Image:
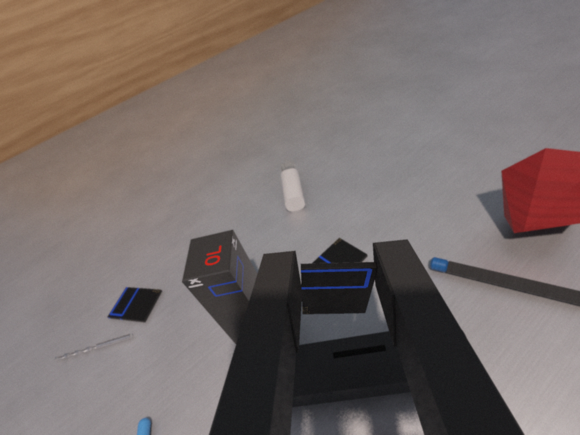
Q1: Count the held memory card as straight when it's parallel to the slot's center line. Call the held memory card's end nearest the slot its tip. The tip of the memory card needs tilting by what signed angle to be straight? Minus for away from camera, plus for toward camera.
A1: +5°
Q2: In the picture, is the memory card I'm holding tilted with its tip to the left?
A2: Yes
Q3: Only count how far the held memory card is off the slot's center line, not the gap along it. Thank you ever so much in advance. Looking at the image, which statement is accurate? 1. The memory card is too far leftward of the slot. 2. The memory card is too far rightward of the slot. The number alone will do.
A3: 1
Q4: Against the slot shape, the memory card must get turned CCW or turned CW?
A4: CCW
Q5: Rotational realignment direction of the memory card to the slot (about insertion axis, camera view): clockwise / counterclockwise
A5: counterclockwise
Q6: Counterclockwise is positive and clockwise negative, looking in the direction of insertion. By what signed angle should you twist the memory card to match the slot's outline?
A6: +3°
